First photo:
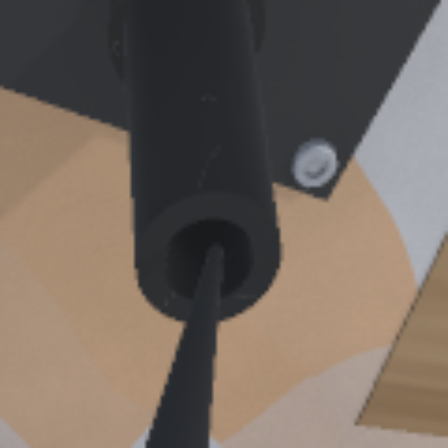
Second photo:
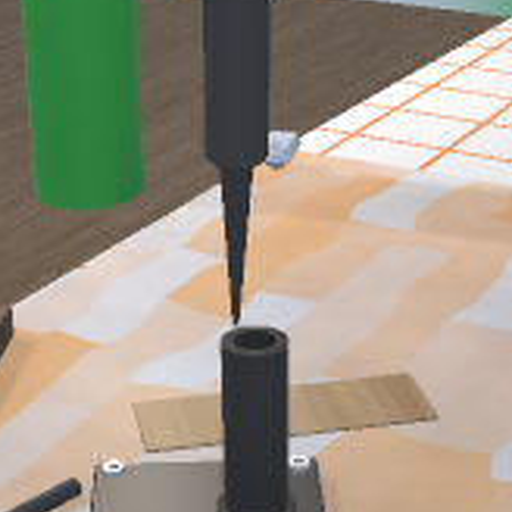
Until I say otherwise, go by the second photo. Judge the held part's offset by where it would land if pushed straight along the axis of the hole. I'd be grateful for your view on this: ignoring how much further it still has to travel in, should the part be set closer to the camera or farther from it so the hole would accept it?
farther
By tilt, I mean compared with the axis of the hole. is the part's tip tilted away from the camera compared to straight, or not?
yes
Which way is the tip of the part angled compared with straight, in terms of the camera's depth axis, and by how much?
Away from the camera, 11°
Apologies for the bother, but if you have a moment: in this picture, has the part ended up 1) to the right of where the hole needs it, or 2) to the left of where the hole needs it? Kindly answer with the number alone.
2
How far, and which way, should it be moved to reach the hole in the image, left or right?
4.6 mm right
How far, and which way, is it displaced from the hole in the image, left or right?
4.6 mm left
